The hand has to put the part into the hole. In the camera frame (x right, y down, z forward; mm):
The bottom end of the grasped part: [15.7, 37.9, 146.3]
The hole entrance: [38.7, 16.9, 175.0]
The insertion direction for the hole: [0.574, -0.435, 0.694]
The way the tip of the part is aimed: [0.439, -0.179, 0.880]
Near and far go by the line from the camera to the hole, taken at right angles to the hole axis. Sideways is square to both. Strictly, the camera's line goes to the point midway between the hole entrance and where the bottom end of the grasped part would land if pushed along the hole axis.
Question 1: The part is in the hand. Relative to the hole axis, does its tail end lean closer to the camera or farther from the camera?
closer
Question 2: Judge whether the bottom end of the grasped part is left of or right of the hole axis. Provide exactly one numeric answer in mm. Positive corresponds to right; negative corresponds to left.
2
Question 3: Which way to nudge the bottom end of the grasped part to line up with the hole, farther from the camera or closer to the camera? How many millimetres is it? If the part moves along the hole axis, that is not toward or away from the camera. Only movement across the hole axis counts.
closer, 2 mm
